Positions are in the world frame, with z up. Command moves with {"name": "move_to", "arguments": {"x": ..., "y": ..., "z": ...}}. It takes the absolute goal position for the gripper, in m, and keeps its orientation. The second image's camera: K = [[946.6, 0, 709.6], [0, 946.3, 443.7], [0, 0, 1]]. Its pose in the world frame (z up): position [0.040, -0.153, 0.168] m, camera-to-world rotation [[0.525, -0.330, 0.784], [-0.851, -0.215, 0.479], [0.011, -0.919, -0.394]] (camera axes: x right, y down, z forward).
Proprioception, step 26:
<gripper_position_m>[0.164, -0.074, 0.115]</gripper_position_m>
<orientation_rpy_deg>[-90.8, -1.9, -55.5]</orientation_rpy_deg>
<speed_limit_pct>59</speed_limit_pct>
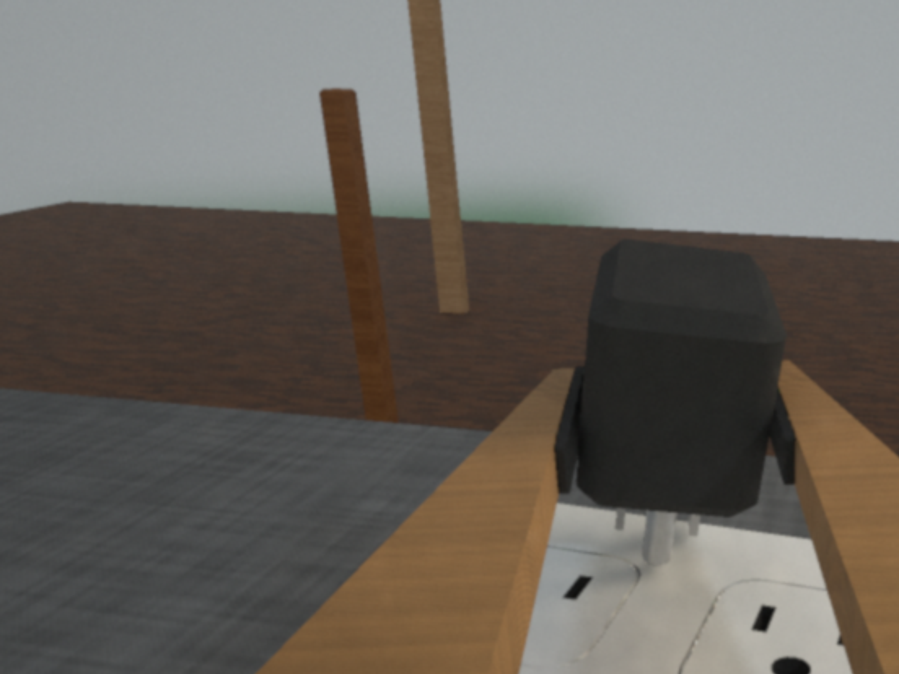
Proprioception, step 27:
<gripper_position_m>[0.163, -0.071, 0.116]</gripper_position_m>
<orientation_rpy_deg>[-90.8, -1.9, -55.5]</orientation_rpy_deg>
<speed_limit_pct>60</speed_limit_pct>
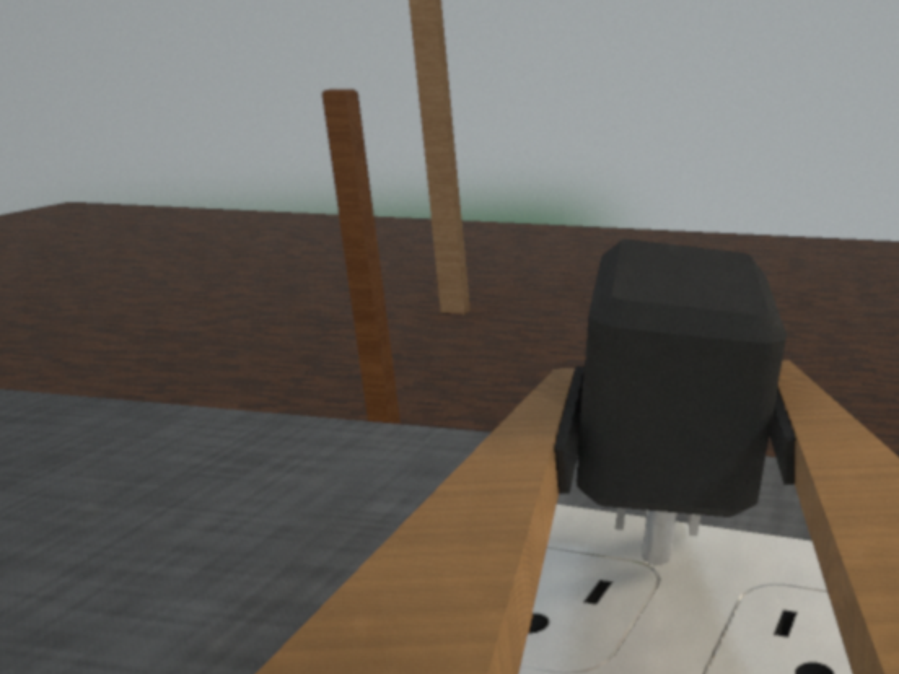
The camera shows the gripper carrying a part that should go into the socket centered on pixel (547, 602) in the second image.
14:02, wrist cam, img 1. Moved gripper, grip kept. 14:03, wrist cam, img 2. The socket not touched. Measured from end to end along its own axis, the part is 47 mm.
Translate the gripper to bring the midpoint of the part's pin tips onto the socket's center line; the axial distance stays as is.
{"name": "move_to", "arguments": {"x": 0.141, "y": -0.066, "z": 0.116}}
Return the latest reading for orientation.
[-90.8, -1.9, -55.5]
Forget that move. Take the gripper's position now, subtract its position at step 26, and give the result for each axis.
[-0.001, 0.003, 0.001]
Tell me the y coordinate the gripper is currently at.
-0.071
